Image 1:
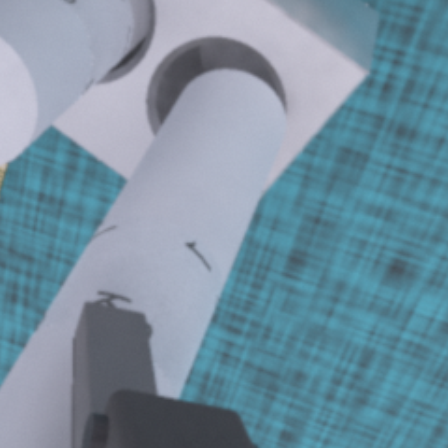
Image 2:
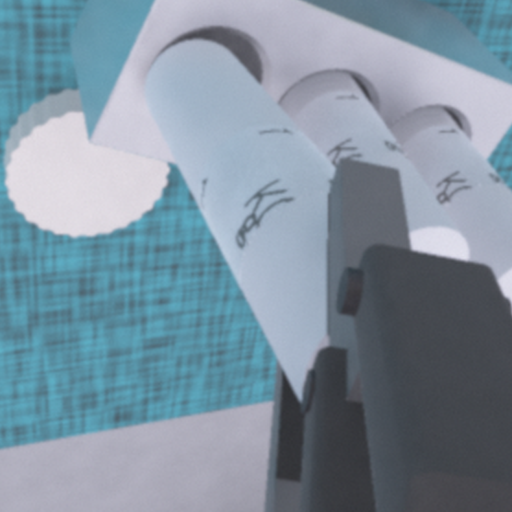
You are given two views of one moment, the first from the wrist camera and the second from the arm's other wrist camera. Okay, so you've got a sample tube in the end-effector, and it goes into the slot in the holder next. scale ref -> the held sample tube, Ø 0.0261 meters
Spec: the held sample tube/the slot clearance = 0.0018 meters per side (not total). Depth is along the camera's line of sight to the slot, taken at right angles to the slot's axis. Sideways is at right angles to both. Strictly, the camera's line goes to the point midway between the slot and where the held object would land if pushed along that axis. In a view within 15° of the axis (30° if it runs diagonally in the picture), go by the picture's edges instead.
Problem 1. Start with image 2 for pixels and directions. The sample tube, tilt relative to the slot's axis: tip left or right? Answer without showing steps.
Left
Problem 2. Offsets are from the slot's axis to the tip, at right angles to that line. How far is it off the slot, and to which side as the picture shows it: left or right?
4.2 mm to the left
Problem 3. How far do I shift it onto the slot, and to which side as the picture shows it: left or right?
4.2 mm to the right
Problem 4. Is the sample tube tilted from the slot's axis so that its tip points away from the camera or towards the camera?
Away
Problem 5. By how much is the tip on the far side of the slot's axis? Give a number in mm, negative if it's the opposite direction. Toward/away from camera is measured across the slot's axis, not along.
-2.4
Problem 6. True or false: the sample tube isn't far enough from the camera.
True
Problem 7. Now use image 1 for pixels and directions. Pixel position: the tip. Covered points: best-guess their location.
[231, 118]
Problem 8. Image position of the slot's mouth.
[214, 108]
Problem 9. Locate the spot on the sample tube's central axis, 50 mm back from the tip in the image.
[166, 245]
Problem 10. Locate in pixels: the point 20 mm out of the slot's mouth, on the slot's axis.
[195, 137]
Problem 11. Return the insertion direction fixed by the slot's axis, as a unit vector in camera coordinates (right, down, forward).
[0.33, -0.49, 0.80]
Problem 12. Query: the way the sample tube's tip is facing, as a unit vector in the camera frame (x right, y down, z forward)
[0.38, -0.63, 0.68]
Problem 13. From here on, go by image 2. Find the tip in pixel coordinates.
[194, 87]
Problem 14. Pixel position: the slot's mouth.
[210, 83]
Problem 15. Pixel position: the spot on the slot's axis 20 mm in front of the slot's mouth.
[228, 124]
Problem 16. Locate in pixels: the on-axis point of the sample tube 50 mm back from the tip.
[250, 168]
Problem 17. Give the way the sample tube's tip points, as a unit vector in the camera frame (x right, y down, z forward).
[-0.38, -0.39, 0.84]
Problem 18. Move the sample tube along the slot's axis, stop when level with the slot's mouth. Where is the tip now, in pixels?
[192, 82]
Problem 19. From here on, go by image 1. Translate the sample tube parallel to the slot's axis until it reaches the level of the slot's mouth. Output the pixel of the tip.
[233, 115]
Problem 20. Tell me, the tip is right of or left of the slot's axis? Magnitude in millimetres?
Right, 4.8 mm
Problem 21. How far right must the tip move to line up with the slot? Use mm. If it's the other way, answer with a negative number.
-4.8
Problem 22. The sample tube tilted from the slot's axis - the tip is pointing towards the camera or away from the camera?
Towards
